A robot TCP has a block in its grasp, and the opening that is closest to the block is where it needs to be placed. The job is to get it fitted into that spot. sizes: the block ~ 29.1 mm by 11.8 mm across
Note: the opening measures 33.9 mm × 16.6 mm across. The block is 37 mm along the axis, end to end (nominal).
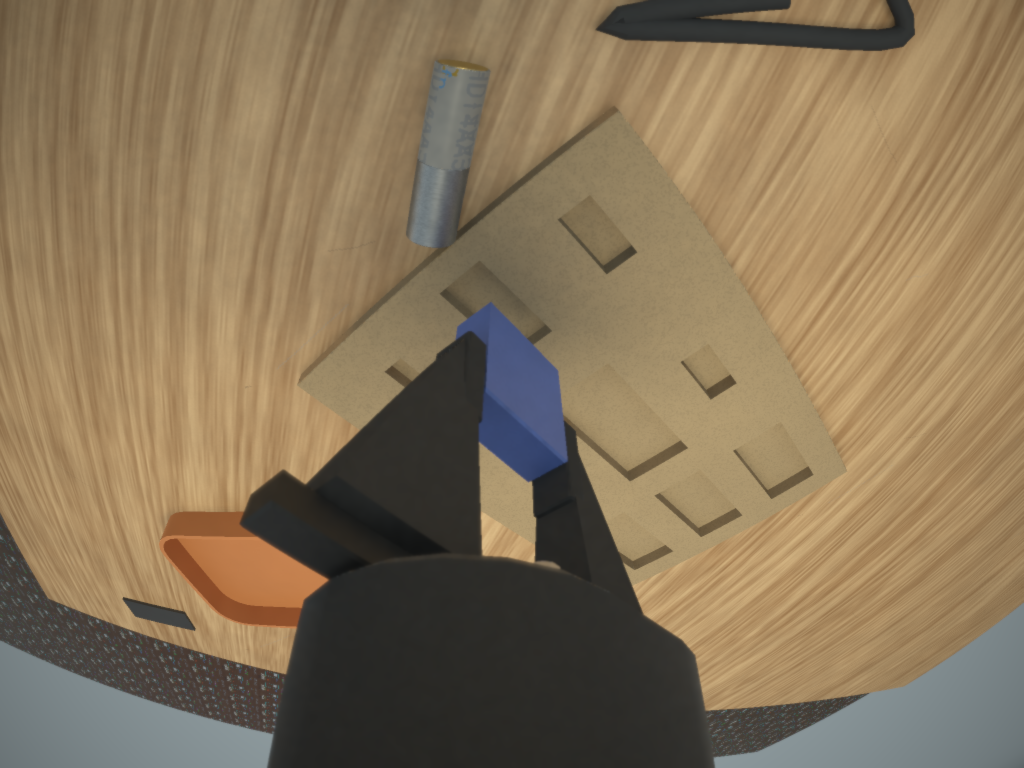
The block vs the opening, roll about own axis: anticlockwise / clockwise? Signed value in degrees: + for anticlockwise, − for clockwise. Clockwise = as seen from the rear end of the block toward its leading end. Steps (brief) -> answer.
Across its leading end, its midline runs from (494, 357) to (524, 337)
Matched to the opening, that would run from (494, 358) to (523, 337)
So it's rolled about 1° clockwise
So: -1
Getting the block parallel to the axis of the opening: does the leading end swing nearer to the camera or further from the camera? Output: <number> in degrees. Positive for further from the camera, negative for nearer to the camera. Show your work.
Leading end at (509, 347)
30 mm back along its center line: (508, 421)
If it were straight, that would be at (513, 423)
The difference has a component of 2.2 px nearer to the camera
At about 3.09 px/mm, that's 2.2 / 3.09 = 0.7 mm
Its rear end leans asin(0.7 / 30) = 1° that way, so its leading end points further from the camera
So: -1
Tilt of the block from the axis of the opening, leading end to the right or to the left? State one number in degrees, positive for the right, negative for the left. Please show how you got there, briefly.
Leading end at (509, 347)
30 mm back along its center line: (508, 421)
If it were straight, that would be at (513, 423)
The difference has a component of 4.5 px to the left
At about 4.27 px/mm, that's 4.5 / 4.27 = 1.1 mm
Its rear end leans asin(1.1 / 30) = 2° that way, so its leading end points to the right
So: 2
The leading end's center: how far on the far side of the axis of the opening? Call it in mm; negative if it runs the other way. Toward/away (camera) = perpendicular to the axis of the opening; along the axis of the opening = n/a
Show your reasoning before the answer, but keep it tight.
Leading end at (509, 347), opening at (497, 312)
Gap along the axis ≈ 21.7 mm
Pushed straight in, it lands at (506, 306)
Its miss has a component of 5.9 px nearer to the camera
Scale that way ≈ 2.74 px/mm
Offset = 5.9 / 2.74 = 2.2 mm
So: -2.2
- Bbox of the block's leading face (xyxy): [460, 303, 555, 387]
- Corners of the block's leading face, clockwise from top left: (460, 325), (490, 303), (555, 369), (525, 387)
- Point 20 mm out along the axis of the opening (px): (498, 350)
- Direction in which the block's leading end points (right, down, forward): [0.00, -0.61, 0.79]
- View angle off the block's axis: 35°
